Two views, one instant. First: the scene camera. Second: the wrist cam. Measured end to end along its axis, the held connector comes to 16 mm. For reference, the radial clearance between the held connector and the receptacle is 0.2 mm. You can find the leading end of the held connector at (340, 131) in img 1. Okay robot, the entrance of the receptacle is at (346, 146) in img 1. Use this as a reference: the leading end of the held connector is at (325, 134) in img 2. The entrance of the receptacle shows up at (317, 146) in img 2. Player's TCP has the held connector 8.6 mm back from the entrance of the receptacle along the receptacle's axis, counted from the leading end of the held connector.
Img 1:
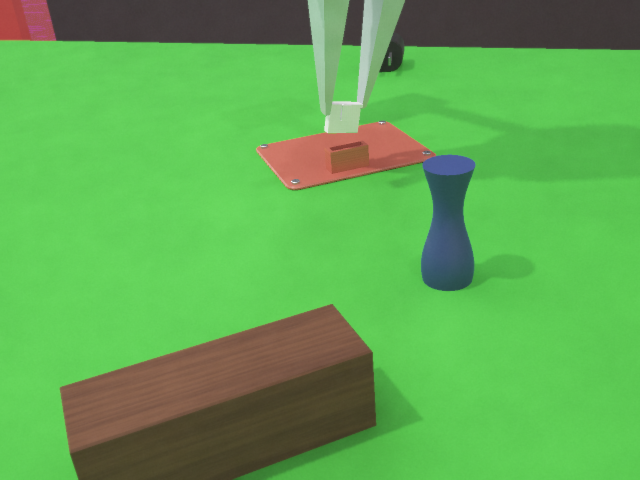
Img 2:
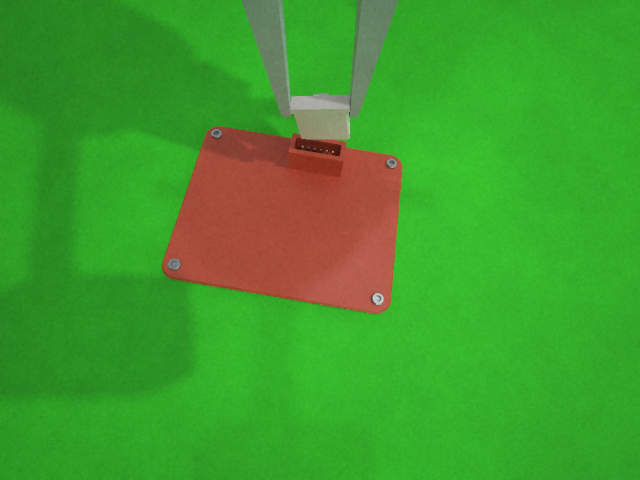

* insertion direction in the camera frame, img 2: [-0.05, 0.31, 0.95]
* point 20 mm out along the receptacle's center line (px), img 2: (320, 111)
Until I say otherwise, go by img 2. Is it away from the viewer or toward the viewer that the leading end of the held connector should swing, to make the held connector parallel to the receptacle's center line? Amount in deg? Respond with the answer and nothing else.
away, 0.3°
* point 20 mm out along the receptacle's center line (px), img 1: (344, 110)
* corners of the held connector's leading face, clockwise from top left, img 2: (303, 128), (350, 128), (349, 139), (301, 139)
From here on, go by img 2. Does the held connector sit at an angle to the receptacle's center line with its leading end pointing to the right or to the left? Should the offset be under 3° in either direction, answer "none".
right
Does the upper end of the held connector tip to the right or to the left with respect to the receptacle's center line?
left
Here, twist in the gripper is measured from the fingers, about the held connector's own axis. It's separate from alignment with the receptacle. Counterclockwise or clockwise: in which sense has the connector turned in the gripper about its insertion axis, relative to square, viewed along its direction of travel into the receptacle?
Clockwise
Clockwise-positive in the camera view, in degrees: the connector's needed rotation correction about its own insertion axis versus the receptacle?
2.6°
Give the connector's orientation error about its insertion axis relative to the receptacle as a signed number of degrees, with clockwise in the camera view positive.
-2.6°
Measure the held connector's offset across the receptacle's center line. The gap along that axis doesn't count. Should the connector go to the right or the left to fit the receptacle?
It should go to the left.
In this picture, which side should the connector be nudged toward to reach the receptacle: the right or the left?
It should be nudged toward the left.
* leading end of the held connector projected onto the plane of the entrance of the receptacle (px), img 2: (324, 148)
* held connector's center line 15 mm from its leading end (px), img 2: (319, 104)
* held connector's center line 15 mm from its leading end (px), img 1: (344, 104)
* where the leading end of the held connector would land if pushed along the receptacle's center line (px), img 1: (341, 146)
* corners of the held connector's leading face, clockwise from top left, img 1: (323, 130), (353, 130), (357, 133), (327, 133)
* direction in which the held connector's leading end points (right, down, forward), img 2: [0.15, 0.33, 0.93]
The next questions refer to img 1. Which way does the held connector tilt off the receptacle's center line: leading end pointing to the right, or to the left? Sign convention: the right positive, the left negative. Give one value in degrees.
-10.3
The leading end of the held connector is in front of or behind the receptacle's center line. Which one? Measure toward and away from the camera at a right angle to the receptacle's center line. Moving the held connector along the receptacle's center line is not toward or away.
in front
